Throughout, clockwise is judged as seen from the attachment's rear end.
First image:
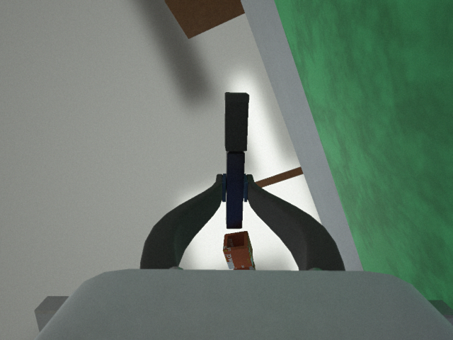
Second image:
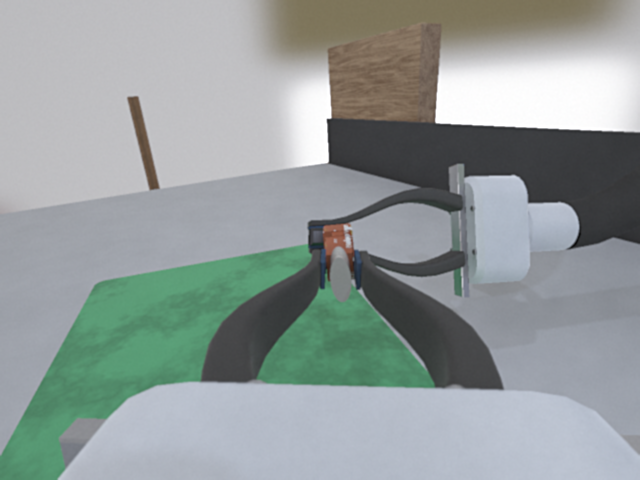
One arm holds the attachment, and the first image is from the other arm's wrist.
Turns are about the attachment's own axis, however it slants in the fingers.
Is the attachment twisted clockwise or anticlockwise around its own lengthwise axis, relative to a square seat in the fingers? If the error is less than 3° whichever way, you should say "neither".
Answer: anticlockwise
